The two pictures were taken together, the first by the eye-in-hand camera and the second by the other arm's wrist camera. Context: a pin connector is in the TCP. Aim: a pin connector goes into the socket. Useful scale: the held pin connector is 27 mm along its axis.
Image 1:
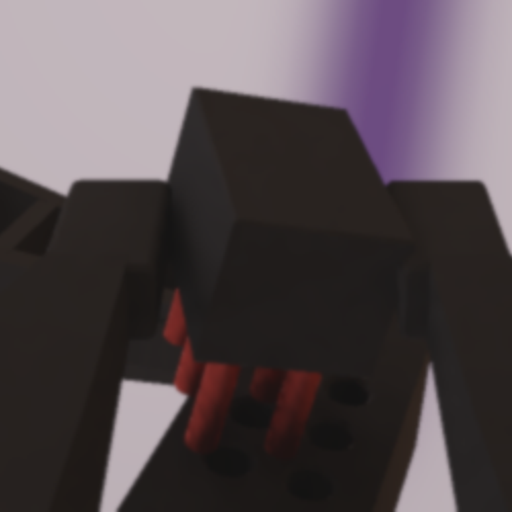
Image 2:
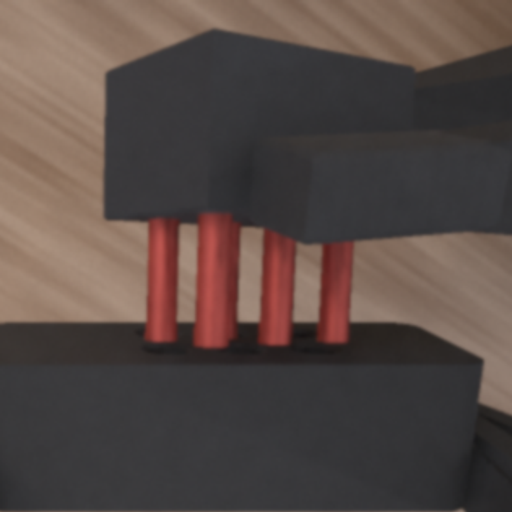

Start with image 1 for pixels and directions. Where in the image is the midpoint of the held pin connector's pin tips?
(227, 389)
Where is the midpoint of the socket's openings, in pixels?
(292, 422)
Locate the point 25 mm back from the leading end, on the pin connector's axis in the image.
(291, 176)
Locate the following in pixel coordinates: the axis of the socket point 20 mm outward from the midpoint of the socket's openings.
(316, 242)
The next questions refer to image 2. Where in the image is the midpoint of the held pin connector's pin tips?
(247, 340)
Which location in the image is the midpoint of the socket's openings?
(233, 340)
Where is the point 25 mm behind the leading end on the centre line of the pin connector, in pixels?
(257, 89)
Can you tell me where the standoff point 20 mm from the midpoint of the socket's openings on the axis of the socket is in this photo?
(244, 154)
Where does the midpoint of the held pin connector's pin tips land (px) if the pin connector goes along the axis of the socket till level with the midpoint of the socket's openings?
(246, 355)
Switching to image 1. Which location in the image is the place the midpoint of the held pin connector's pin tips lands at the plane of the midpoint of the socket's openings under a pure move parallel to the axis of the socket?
(225, 403)
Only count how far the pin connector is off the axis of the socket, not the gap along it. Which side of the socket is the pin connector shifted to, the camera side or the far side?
The far side, 1.6 mm.
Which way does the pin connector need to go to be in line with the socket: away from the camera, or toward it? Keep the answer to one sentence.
It needs to go toward the camera.
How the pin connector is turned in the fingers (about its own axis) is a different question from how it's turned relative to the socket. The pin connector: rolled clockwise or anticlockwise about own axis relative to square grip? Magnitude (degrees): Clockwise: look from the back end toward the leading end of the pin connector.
Anticlockwise, 11.9°
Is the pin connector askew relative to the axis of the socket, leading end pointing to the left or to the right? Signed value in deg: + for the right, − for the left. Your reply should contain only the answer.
-8.5
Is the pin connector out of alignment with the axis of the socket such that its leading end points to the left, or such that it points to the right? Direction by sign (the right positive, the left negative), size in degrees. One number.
-8.5
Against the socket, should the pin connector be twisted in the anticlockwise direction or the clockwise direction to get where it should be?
clockwise
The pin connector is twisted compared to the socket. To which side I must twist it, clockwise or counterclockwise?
Clockwise
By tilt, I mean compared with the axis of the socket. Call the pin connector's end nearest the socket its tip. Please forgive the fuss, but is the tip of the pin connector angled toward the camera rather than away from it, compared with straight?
No
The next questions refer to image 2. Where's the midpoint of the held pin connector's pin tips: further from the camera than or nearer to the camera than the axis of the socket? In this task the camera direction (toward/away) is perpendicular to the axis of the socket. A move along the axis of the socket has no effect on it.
Nearer
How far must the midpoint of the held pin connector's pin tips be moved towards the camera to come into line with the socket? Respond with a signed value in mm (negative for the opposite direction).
-6.9
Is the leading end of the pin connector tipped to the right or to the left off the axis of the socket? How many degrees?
Right, 1.4°
